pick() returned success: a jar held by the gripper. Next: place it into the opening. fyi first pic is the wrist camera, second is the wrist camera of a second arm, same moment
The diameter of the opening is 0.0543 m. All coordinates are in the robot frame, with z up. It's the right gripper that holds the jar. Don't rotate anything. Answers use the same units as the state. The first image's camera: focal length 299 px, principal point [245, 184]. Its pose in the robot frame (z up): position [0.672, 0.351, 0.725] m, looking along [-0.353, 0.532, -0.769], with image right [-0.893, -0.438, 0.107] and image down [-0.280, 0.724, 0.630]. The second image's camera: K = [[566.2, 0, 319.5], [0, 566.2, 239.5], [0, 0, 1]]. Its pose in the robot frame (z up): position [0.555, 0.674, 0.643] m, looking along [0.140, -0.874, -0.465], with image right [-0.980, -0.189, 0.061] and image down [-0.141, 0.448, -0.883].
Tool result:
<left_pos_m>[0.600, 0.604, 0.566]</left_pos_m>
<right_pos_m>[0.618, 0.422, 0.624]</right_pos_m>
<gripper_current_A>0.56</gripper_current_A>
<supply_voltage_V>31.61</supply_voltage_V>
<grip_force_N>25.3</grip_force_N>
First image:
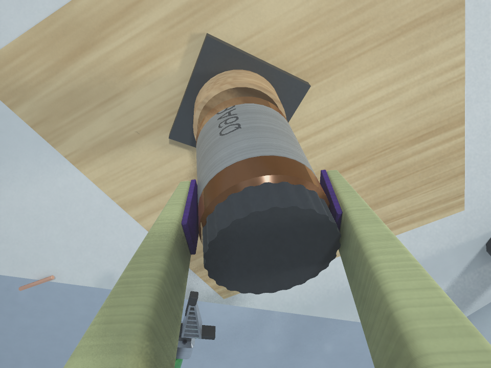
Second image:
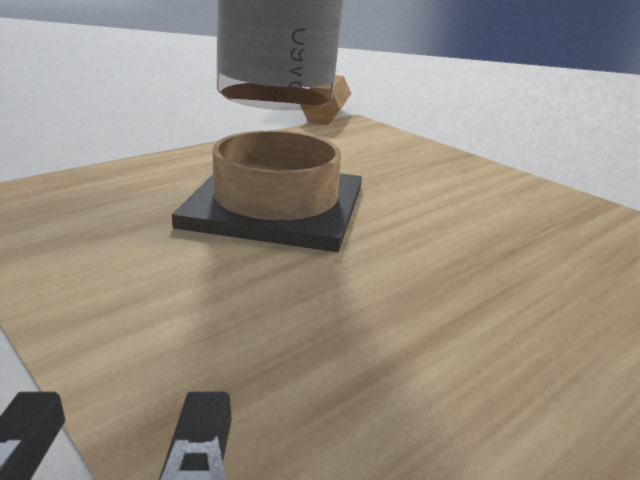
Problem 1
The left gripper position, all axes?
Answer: [0.600, 0.604, 0.566]
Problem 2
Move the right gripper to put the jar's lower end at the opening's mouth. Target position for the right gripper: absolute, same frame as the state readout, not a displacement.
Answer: [0.615, 0.427, 0.600]
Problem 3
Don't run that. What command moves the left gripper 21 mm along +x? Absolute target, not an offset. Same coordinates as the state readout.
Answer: [0.621, 0.604, 0.566]
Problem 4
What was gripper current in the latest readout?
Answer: 0.56 A
